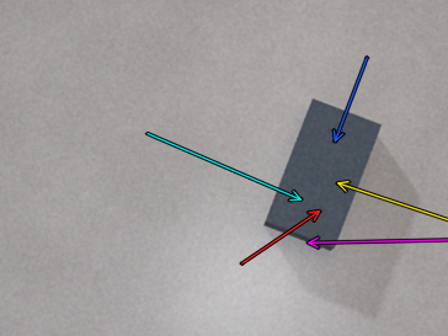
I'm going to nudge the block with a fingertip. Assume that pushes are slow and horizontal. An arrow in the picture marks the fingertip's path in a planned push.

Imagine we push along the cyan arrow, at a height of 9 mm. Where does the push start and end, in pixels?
From (147, 133) to (300, 199)

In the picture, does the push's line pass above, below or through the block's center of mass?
Below it

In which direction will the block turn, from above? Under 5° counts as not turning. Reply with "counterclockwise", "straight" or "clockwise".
counterclockwise
